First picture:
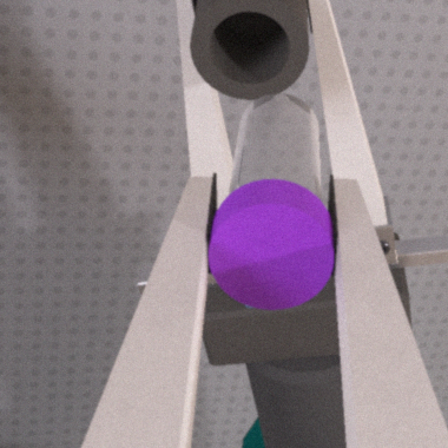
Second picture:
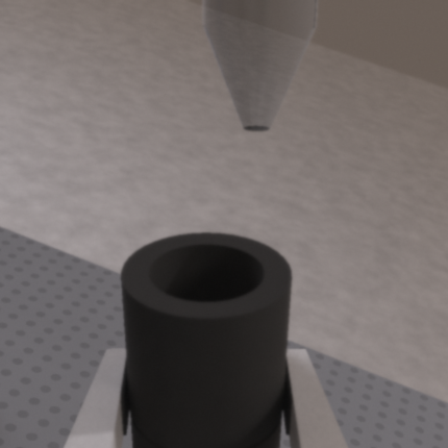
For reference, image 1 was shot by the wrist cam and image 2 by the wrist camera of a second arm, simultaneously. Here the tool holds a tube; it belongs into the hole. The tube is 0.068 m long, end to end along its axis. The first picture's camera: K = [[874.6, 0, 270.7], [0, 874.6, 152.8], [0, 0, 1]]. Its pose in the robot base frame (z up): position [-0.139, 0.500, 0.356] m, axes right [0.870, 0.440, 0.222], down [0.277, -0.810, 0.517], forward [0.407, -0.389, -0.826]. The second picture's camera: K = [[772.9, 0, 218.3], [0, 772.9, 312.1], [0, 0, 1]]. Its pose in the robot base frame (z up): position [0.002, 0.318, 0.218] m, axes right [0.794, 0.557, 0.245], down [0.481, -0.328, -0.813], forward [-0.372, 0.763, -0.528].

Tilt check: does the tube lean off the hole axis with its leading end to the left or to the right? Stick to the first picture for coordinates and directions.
Right

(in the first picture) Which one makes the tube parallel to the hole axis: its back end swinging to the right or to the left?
Right

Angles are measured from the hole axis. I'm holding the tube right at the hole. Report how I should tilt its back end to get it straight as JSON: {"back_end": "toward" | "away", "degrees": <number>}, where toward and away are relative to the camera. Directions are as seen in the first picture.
{"back_end": "away", "degrees": 8}

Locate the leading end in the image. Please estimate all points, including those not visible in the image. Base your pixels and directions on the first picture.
[280, 102]

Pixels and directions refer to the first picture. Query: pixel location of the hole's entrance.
[249, 48]

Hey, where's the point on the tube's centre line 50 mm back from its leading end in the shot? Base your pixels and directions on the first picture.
[274, 205]

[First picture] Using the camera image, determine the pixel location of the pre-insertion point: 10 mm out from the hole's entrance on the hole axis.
[248, 66]

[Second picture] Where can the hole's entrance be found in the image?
[206, 271]

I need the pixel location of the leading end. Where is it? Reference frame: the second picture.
[256, 128]

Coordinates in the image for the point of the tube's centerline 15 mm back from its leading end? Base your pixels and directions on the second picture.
[259, 32]

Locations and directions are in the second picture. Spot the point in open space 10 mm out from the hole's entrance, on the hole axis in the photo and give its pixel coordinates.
[206, 223]

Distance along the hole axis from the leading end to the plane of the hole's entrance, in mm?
28 mm

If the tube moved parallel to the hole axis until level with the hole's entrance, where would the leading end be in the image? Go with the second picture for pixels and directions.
[251, 274]

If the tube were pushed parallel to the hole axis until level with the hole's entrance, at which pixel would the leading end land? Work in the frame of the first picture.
[280, 48]
